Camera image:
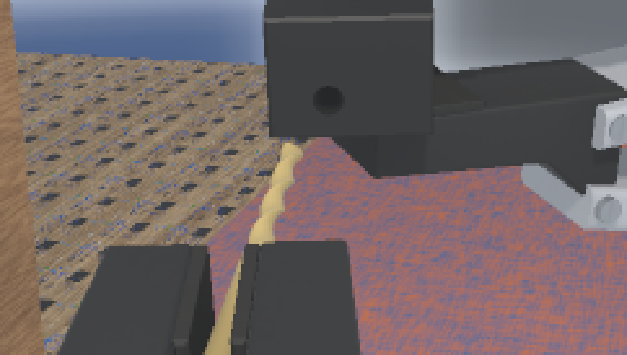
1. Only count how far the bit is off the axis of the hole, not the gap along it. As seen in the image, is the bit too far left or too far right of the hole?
Too far left

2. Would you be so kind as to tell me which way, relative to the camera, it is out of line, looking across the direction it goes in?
Away from the camera

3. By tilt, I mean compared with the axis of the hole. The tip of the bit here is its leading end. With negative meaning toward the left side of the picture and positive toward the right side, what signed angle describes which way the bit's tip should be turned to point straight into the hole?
-6.3°

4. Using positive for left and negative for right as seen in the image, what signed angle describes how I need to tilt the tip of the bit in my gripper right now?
6.3°

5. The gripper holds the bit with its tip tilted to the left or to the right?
The tip is tilted to the right.
